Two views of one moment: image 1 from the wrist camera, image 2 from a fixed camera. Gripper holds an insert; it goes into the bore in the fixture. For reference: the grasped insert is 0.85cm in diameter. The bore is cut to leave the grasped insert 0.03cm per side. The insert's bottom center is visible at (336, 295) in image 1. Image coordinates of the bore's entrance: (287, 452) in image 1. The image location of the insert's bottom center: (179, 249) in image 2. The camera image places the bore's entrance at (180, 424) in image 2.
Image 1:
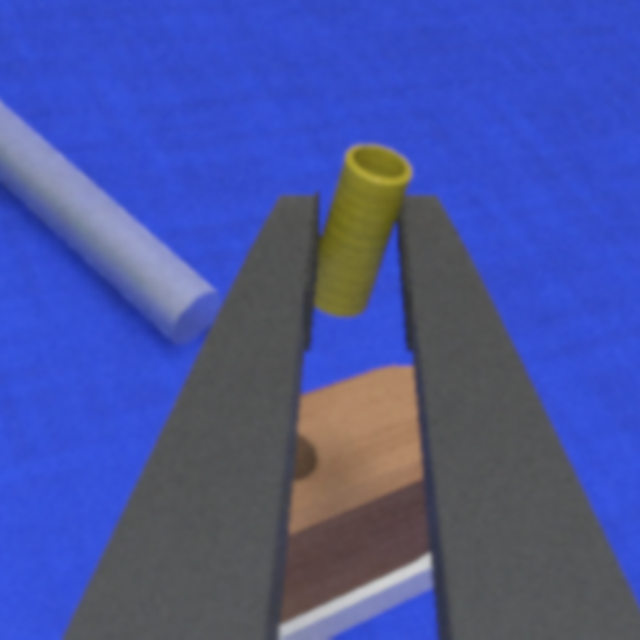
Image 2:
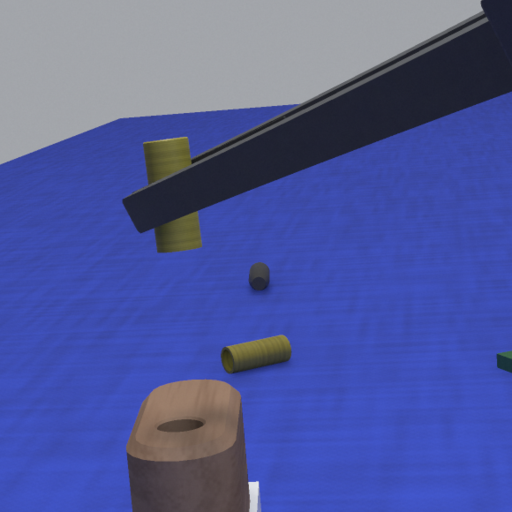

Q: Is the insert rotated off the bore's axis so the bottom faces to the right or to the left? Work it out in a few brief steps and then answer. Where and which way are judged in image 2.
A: Bottom at (179, 249)
20 mm back along its center line: (165, 142)
If it were straight, that would be at (169, 142)
The difference has a component of 4.2 px to the left
At about 5.42 px/mm, that's 4.2 / 5.42 = 0.8 mm
Its top leans asin(0.8 / 20) = 2° that way, so its bottom points to the right
Answer: Right
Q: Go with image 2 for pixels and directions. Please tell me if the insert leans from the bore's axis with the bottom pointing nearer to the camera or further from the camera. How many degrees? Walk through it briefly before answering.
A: If it were straight, the insert would be seen about 80° from end-on
It's seen about 85° from end-on
Its top leans 85 - 80 = 5° further from the camera, so its bottom points nearer to the camera
Answer: 5° nearer
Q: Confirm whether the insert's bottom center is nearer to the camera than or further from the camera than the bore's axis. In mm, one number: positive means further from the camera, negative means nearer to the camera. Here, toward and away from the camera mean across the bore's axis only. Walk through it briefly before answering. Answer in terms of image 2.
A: Image 2: bottom at (179, 249), bore at (180, 424)
Image 1: bottom at (336, 295), bore at (287, 452)
Let g be the gap along the axis, d the offset away from image 2's camera, and s the offset to the right in image 2
s ≈ 3.0 mm
In image 2 it looks 32.0 mm out along the axis: 0.96 g + 0.29 d = 32.0
In image 1 it looks 0.6 mm across the axis (right is positive): 0.65 d + 0.76 s = 0.6
Solving: g = 34.1 mm, d = -2.6 mm
Answer: -2.6
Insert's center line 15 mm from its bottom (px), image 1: (367, 200)
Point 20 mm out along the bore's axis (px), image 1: (315, 353)
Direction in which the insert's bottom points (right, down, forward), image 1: [-0.26, 0.87, 0.41]
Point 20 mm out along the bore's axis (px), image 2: (170, 322)
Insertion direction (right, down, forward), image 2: [0.09, 0.98, 0.15]
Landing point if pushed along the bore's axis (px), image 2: (196, 426)
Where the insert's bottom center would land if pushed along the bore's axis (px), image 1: (285, 474)
